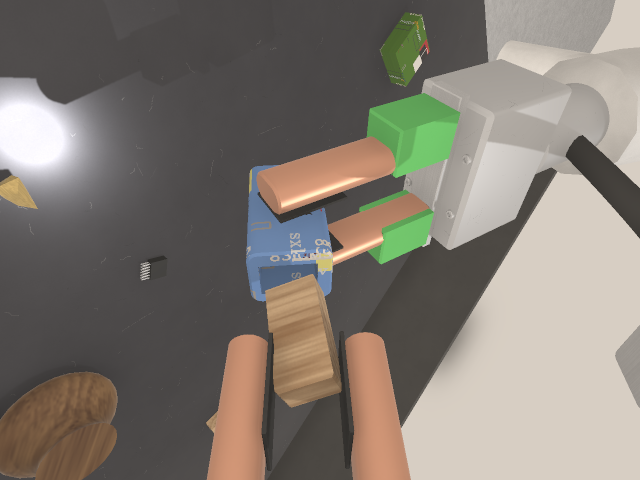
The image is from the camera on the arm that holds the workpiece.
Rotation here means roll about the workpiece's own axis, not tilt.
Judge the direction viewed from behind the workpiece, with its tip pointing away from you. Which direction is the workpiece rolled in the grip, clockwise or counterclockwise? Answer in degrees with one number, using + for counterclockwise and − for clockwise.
20
